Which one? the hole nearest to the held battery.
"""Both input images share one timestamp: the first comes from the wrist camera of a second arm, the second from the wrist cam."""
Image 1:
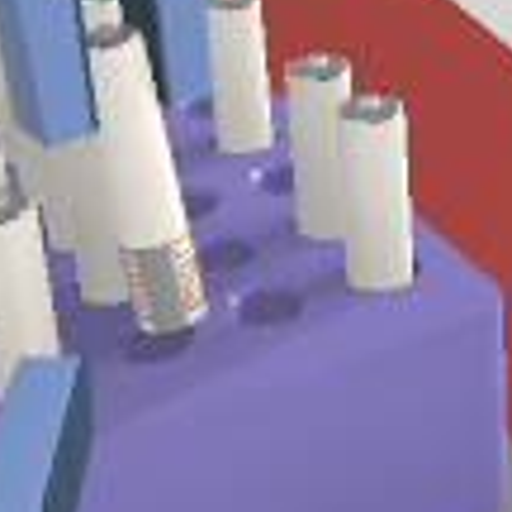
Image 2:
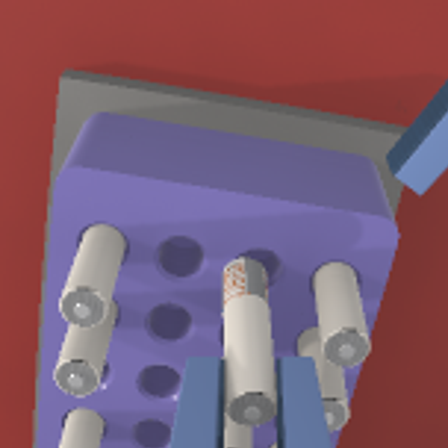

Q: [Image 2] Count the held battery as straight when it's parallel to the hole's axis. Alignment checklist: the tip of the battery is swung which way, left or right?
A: left
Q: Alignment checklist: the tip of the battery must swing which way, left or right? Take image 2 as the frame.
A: right
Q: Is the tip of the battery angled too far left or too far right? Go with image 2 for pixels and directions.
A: Too far left
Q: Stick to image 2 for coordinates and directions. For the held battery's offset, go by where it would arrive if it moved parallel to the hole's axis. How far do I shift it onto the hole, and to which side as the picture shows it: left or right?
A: 3.5 mm to the right
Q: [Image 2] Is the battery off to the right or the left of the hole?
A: It's off to the left.
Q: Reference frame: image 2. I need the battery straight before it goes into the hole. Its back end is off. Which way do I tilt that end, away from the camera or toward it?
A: Toward the camera.
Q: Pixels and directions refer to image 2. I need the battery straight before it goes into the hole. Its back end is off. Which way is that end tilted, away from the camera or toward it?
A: Away from the camera.
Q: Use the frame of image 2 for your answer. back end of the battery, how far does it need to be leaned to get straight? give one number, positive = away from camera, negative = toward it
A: -9°
